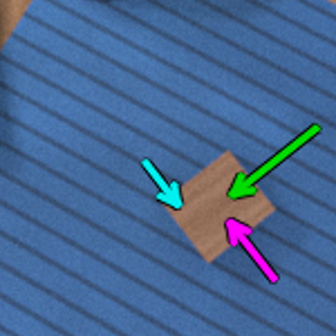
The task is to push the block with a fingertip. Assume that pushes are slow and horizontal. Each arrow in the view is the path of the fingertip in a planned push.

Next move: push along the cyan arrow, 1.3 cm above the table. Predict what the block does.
It slides, and turns counterclockwise by about 20° (seen from above).
